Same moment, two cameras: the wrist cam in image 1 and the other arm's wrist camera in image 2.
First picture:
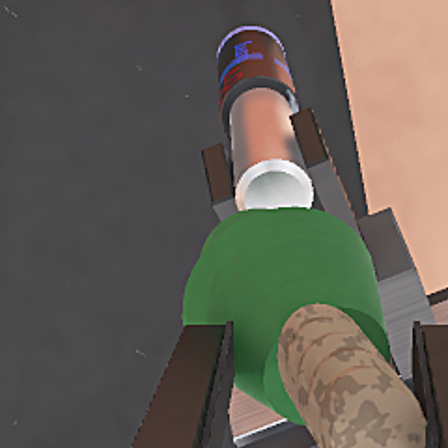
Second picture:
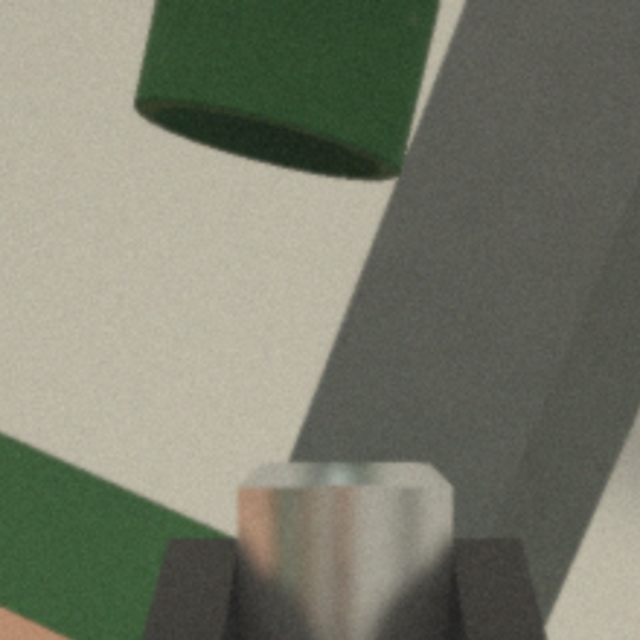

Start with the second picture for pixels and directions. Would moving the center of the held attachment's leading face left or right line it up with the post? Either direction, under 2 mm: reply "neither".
Right
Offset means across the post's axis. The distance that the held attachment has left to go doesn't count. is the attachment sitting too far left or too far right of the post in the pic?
too far left
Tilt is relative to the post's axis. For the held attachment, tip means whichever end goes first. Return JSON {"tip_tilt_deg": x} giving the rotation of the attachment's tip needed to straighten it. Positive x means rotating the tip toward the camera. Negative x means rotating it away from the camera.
{"tip_tilt_deg": 2}
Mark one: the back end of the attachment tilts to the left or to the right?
right
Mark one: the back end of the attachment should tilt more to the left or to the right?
left
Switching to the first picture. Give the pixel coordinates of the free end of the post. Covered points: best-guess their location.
(275, 199)
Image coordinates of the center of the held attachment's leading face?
(253, 259)
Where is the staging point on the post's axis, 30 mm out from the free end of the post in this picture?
(285, 257)
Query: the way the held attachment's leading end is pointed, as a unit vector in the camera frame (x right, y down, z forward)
[-0.35, -0.37, 0.86]
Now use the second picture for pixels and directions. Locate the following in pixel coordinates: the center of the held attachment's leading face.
(267, 143)
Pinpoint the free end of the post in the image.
(344, 464)
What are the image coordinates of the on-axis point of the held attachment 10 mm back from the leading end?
(293, 26)
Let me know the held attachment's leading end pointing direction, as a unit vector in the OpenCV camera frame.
[-0.23, 0.96, 0.13]
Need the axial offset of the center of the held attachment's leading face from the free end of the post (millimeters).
27.4 mm
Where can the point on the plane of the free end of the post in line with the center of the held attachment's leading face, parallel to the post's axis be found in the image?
(268, 464)
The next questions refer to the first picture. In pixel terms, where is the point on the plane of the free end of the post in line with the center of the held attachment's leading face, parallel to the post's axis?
(248, 206)
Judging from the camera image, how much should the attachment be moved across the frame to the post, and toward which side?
6.6 mm toward the right
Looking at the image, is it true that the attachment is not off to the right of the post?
Yes
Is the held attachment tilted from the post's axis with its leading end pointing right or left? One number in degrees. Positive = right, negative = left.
-13
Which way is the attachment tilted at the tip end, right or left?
Left
